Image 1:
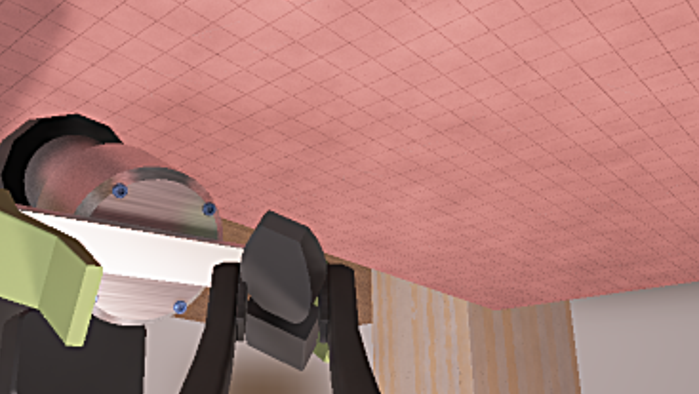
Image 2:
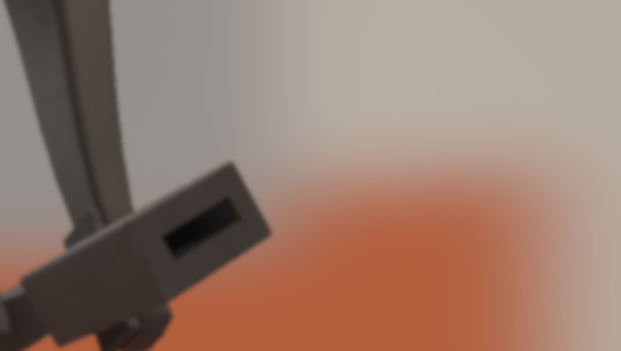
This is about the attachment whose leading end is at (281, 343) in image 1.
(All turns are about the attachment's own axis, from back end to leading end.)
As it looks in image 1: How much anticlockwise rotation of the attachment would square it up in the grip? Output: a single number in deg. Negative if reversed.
26
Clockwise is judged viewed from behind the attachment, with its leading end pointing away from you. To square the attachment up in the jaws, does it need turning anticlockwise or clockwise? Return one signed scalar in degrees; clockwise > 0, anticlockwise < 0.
-26
